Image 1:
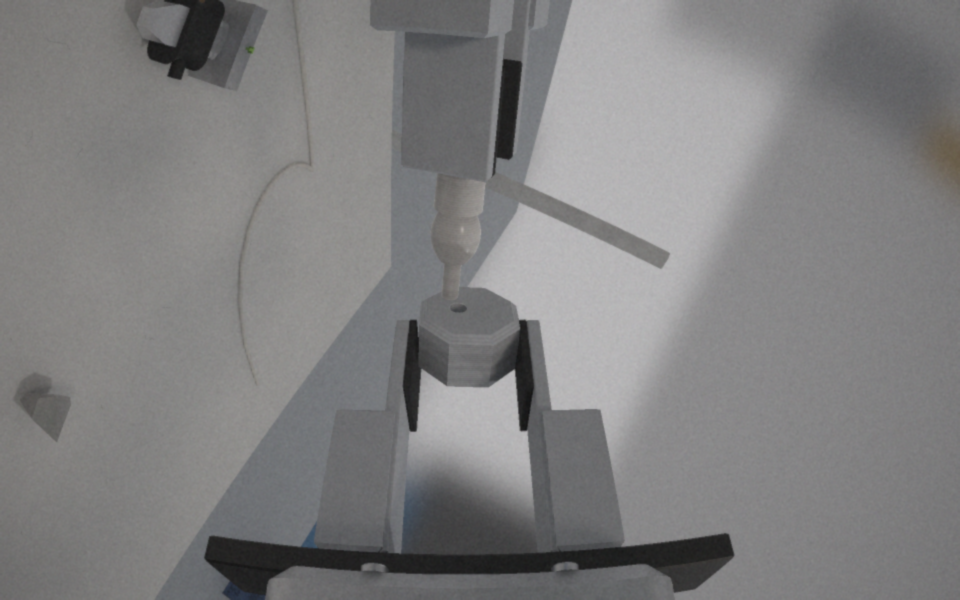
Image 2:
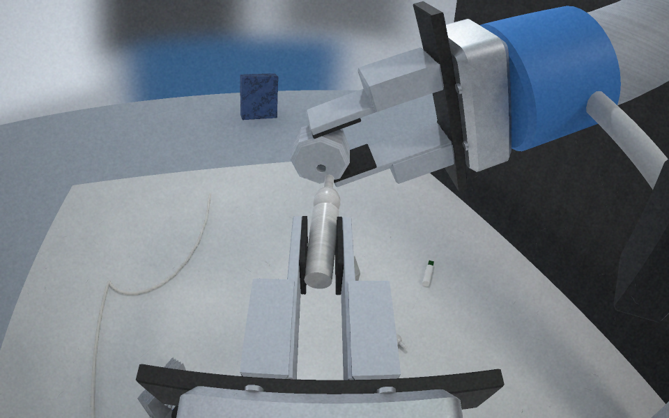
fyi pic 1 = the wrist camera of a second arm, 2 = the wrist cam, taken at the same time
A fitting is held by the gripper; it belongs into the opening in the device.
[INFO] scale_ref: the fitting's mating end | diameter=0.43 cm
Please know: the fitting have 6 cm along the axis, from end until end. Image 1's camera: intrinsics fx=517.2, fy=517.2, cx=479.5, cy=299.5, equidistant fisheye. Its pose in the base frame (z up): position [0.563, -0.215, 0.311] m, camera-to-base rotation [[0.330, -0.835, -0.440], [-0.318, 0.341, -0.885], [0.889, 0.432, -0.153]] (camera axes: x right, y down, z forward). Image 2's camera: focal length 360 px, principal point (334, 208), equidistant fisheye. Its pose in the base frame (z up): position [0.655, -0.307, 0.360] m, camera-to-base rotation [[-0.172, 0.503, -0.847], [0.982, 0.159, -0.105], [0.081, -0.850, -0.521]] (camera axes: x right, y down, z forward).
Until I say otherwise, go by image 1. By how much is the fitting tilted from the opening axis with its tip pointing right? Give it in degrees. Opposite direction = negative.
-1.7

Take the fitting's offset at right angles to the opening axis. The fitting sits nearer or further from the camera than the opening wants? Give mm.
Nearer, 4 mm.

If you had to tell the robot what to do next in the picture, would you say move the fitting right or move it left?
I'd say move it right.

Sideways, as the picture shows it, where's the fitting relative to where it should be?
Too far left

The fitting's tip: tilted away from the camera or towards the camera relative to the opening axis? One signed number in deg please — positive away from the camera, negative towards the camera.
-1.2

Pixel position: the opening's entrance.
(458, 307)

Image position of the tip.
(449, 296)

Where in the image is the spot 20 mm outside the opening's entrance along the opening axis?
(463, 240)

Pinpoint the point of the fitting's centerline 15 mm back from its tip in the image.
(454, 243)

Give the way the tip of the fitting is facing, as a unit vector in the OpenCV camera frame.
[-0.11, 0.85, 0.51]

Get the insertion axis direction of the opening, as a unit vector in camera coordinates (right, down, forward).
[-0.08, 0.84, 0.53]

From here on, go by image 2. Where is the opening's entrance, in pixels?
(321, 168)

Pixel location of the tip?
(329, 178)

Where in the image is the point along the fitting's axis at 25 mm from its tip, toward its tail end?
(325, 214)

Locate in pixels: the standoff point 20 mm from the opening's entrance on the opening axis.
(318, 195)

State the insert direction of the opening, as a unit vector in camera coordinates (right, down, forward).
[0.03, -0.69, 0.72]

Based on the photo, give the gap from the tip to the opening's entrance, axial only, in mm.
6

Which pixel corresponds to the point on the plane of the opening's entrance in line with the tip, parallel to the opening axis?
(330, 170)

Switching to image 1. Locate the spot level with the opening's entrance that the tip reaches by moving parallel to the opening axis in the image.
(448, 314)

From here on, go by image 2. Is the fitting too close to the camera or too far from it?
Too far

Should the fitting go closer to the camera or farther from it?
Closer

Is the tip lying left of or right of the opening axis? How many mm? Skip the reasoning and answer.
4 mm right

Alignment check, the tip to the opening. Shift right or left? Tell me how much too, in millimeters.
4 mm left
